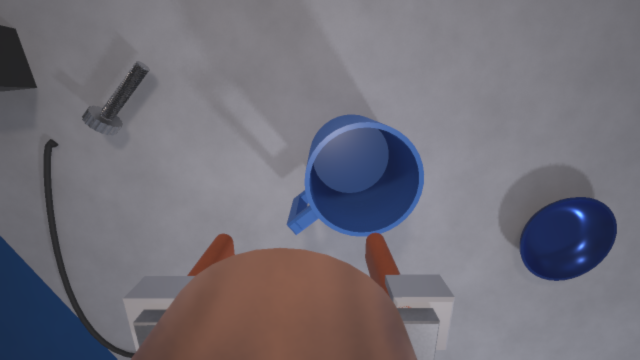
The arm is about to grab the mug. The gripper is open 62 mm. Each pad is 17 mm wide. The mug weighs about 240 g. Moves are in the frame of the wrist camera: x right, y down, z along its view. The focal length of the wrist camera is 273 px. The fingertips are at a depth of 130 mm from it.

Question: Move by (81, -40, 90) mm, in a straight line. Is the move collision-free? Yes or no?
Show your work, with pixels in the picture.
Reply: Path of the gripper's tip: (299, 248) to (408, 171)
Height above the table: 162 mm to 64 mm
Nothing is in the way.
Answer: Yes

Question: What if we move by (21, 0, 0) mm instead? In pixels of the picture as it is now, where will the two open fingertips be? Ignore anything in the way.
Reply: (278, 249) and (408, 248)

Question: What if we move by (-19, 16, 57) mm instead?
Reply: (232, 251) and (323, 250)

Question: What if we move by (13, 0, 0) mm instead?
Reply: (261, 249) and (391, 248)

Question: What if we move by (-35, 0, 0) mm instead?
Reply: (160, 249) and (291, 248)

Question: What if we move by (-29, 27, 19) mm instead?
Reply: (192, 289) and (306, 288)

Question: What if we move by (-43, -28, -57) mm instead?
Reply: (7, 198) and (239, 196)

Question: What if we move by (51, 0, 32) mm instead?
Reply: (337, 235) and (442, 234)

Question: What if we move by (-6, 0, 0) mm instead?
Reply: (223, 249) and (353, 249)
